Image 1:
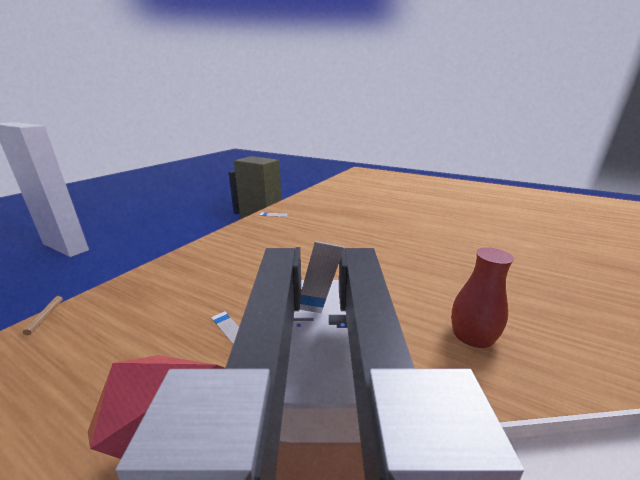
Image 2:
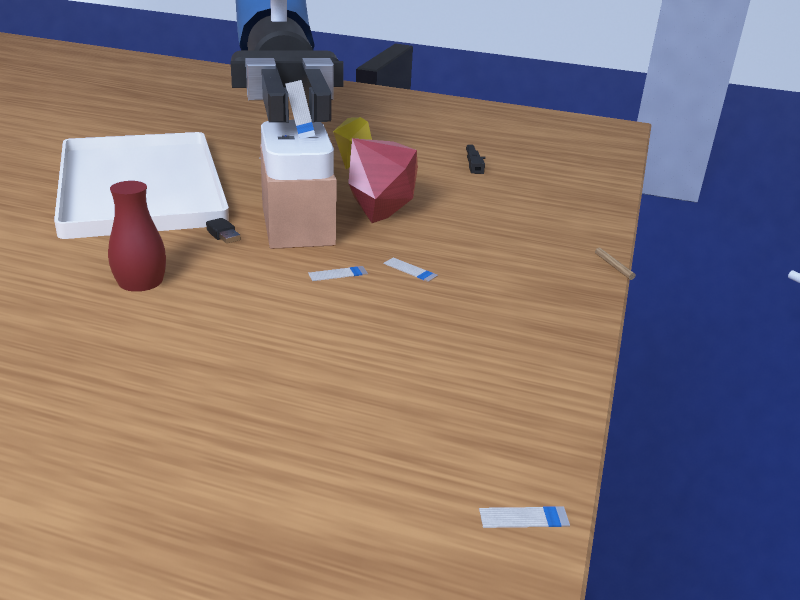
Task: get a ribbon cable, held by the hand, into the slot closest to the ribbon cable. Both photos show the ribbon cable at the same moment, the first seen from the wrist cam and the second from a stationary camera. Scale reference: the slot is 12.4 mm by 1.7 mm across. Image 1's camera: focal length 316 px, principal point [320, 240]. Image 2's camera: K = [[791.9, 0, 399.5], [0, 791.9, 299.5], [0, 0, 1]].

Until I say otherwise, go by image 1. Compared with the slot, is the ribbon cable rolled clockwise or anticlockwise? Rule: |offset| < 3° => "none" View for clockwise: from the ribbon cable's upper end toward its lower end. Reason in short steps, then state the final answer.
Across its lower end, its midline runs from [296, 308] to [321, 312]
Matched to the slot, that would run from [296, 308] to [321, 312]
So it's rolled about 0°
So: none

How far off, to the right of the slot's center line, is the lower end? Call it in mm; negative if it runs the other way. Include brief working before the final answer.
Lower end at [309, 310], slot at [299, 319]
Gap along the axis ≈ 1.5 mm
Pushed straight in, it lands at [309, 313]
Its miss has a component of 9.9 px to the right
Scale that way ≈ 2.2 px/mm
Offset = 9.9 / 2.2 = 4.5 mm
So: 4.5

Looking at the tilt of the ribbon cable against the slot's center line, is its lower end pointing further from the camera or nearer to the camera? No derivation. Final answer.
Further

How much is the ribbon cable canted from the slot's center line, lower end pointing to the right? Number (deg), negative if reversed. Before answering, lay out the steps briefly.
Lower end at [309, 310]
30 mm back along its center line: [323, 263]
If it were straight, that would be at [307, 252]
The difference has a component of 15.1 px to the right
At about 2.44 px/mm, that's 15.1 / 2.44 = 6.2 mm
Its upper end leans asin(6.2 / 30) = 12° that way, so its lower end points to the left
So: -12

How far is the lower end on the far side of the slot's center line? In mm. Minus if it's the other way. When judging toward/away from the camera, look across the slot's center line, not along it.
4.1

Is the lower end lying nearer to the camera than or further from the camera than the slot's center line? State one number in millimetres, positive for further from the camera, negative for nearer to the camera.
4.1

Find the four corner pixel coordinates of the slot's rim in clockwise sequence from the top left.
[285, 318], [313, 318], [313, 320], [285, 320]

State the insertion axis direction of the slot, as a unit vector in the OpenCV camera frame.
[0.00, 0.90, 0.43]

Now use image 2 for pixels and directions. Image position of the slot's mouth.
[312, 137]

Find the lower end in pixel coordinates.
[307, 137]

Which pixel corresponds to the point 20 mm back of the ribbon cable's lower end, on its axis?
[300, 109]

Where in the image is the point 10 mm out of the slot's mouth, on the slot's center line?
[312, 124]

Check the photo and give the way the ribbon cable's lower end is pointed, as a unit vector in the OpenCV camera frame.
[0.21, 0.91, 0.35]

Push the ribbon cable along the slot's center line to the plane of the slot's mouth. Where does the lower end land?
[307, 139]
